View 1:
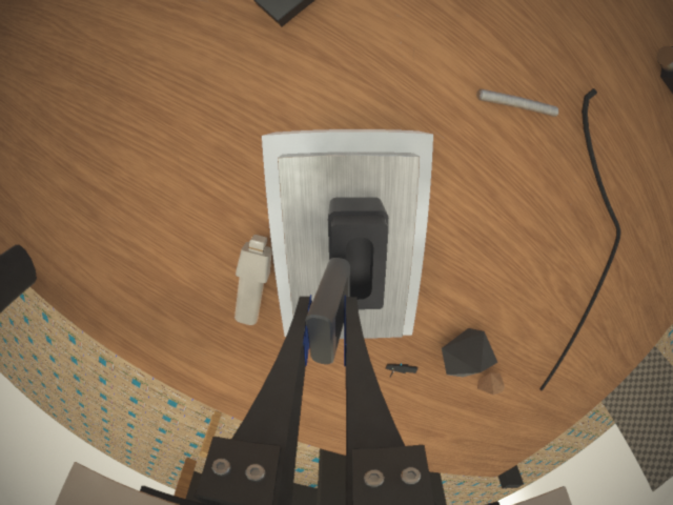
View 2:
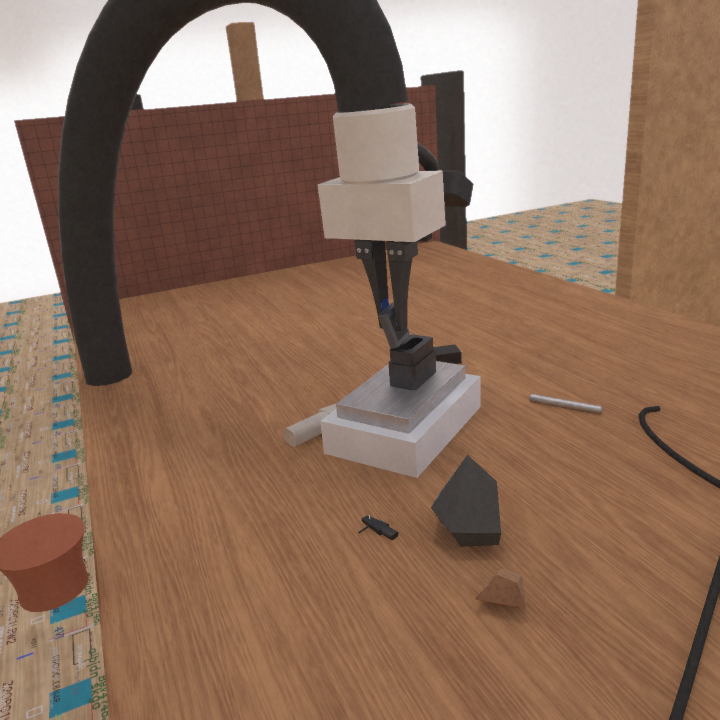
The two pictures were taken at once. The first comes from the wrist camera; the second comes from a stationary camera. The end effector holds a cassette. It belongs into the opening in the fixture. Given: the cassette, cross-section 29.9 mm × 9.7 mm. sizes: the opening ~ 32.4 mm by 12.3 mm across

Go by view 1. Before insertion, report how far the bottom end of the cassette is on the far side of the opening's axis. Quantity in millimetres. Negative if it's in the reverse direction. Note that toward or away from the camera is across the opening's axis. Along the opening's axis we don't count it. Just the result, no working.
4.5
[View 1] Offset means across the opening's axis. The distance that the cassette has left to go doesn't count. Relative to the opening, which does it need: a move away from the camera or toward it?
toward
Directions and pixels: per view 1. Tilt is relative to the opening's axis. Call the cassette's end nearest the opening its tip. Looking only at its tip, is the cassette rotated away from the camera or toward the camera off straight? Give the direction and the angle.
Toward the camera, 9°
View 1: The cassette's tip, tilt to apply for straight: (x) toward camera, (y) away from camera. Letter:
y
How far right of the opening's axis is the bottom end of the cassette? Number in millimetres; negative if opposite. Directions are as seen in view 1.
-9.4
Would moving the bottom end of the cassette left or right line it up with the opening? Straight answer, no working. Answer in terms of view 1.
right
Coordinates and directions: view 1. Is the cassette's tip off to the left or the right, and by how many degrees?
The right, 13°
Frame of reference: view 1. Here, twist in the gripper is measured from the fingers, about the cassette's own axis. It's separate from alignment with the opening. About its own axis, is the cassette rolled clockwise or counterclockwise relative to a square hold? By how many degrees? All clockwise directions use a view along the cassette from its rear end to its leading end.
counterclockwise, 1°
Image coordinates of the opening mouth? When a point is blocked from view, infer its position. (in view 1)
(359,270)
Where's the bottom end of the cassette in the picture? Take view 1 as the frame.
(339,283)
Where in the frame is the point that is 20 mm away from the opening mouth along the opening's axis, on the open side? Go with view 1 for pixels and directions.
(362,294)
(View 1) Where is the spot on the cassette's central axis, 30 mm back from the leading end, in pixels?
(323,333)
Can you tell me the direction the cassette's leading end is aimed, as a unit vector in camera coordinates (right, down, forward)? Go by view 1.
[0.22, -0.57, 0.79]
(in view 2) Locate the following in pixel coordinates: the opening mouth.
(411,343)
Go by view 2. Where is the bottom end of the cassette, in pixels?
(400,341)
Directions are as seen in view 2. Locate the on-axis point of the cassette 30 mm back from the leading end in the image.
(390,313)
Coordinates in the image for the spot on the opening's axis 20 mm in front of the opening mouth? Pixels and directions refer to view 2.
(410,323)
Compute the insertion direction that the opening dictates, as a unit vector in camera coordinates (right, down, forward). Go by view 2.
[0.08, 0.92, 0.38]
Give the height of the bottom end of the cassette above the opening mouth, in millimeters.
3.0 mm
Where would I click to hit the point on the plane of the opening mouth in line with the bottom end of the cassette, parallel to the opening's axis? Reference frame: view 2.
(400,344)
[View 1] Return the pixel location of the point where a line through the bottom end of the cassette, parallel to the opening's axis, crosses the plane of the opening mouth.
(339,279)
